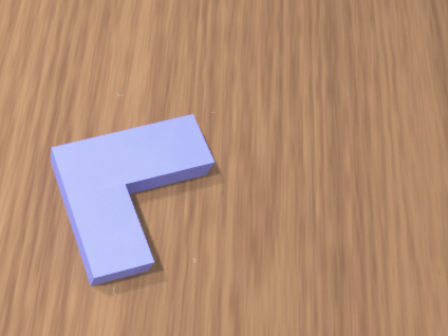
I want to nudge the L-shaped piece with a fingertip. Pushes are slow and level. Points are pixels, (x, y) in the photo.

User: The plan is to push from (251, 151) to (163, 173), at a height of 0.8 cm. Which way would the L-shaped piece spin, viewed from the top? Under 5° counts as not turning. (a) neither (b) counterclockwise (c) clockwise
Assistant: a
